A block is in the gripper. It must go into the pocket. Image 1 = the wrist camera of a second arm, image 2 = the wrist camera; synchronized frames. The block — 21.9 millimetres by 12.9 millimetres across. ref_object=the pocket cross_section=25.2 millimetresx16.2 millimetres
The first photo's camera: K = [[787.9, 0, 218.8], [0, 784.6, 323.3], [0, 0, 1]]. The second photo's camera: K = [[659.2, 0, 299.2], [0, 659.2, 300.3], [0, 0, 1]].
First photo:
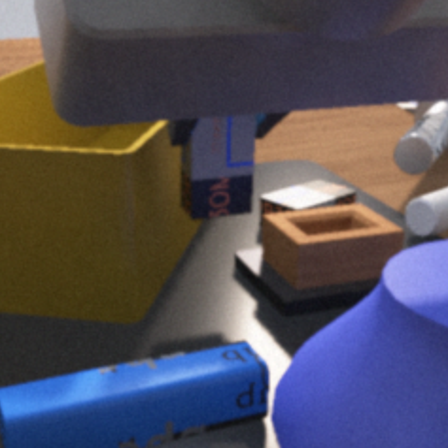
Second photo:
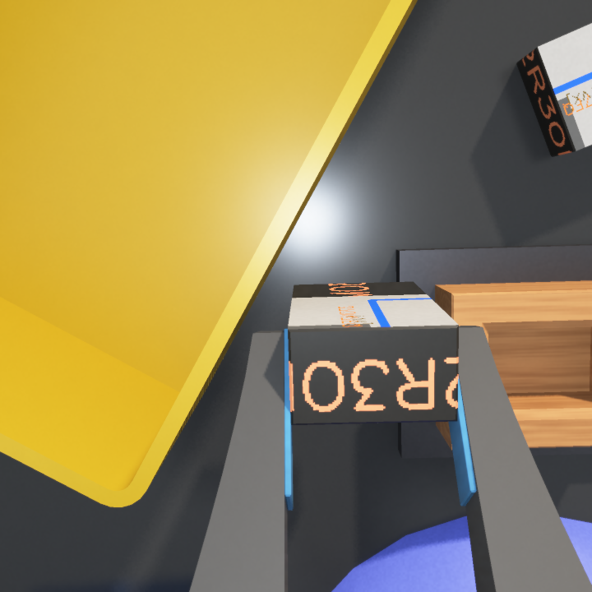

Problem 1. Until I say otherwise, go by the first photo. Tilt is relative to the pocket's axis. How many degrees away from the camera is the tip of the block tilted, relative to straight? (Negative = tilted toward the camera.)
3°

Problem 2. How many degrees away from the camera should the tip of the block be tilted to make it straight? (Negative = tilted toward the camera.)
-3°

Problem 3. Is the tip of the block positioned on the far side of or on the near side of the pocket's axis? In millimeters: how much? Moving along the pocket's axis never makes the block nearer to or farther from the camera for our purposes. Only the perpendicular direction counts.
4.9 mm to the near side

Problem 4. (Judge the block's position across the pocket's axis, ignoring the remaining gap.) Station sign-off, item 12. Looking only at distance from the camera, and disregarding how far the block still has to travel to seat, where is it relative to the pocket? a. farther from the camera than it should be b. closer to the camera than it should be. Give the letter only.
b

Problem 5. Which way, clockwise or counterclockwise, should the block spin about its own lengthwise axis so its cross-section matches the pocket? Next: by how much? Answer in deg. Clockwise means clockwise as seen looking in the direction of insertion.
0 degrees

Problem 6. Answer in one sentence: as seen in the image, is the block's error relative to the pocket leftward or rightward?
Its error is leftward.

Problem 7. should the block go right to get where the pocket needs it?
yes
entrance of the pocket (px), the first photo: (332, 222)
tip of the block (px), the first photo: (216, 210)
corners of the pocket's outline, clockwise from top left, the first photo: (290, 218), (352, 211), (374, 225), (309, 233)
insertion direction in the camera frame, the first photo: [-0.01, 0.89, 0.45]
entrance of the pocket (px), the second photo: (555, 370)
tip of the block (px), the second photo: (353, 317)
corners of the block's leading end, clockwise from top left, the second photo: (293, 284), (412, 281), (412, 349), (296, 352)
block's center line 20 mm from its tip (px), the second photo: (362, 343)
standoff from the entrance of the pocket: 4.8 mm
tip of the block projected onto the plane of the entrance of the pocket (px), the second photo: (352, 313)
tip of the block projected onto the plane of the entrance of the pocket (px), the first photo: (215, 223)

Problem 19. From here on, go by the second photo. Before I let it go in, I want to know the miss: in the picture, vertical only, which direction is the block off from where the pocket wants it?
Up

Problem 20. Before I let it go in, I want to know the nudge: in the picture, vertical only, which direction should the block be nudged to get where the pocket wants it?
Down
